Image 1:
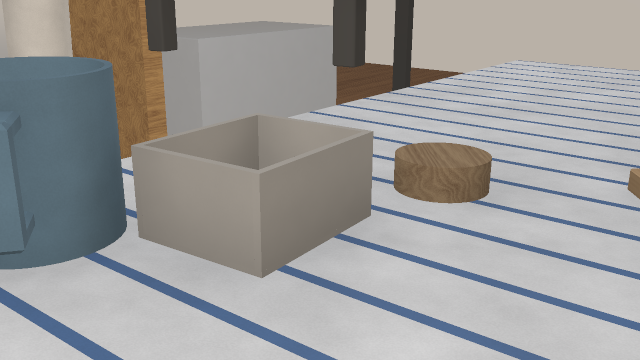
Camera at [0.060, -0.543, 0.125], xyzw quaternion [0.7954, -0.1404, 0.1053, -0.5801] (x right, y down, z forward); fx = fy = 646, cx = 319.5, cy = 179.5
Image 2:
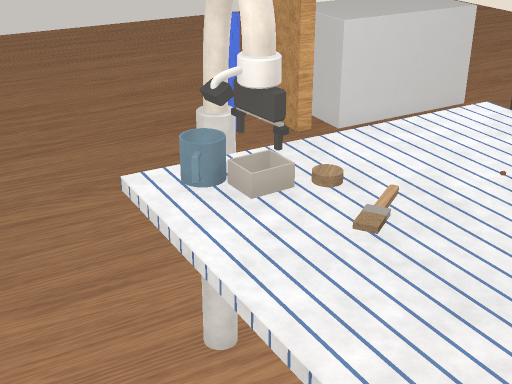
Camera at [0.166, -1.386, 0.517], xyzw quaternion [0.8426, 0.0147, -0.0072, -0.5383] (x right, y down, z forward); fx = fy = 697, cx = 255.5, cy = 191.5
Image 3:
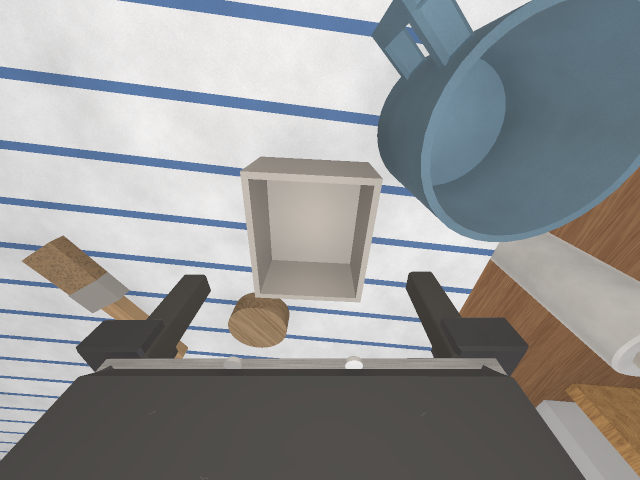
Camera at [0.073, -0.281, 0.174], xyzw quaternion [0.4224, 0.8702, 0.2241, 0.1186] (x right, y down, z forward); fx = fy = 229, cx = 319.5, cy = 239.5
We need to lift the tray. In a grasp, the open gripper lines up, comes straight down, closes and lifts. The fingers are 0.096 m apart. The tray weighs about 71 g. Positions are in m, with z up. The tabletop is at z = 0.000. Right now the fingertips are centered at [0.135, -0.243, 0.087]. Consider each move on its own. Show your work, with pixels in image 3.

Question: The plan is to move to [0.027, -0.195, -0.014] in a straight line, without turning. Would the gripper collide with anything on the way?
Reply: Path of the gripper's tip: [306, 281] to [454, 136]
Height above the table: 0.087 m to -0.014 m
After 0.037 m, a finger hits the mug at [495, 240].
Answer: Yes.

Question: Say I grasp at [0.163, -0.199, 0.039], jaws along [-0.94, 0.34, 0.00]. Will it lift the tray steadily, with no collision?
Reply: Open fingertips: [284, 314] and [393, 265]
Their height above the table: 0.039 m
Way in: clear.
The fingers overlap it by 0.008 m from their tips.
They meet a corner or a slope.
That's too steep for friction to hold.
Answer: No

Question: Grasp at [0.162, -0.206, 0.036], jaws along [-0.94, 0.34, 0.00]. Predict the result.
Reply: Open fingertips: [278, 307] and [385, 256]
Their height above the table: 0.036 m
Way in: clear.
The fingers overlap it by 0.011 m from their tips.
They meet a corner or a slope.
That's too steep for friction to hold.
Answer: It slips out as the fingers close.

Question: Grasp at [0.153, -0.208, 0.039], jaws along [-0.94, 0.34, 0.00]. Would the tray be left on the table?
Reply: Open fingertips: [282, 302] and [394, 249]
Their height above the table: 0.039 m
Way in: clear.
The fingers overlap it by 0.008 m from their tips.
They meet a corner or a slope.
That's too steep for friction to hold.
Answer: Yes.

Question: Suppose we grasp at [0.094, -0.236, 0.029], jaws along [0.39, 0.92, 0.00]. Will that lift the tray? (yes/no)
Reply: Open fingertips: [323, 114] and [386, 245]
Their height above the table: 0.029 m
Way in: clear.
The fingers overlap it by 0.018 m from their tips.
They meet a corner or a slope.
That's too steep for friction to hold.
Answer: no

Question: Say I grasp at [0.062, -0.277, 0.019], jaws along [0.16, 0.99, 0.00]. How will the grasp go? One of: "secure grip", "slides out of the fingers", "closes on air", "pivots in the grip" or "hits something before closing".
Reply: Open fingertips: [280, 16] and [390, 162]
Their height above the table: 0.019 m
Way in: a finger hits the mug at [434, 190].
Answer: hits something before closing
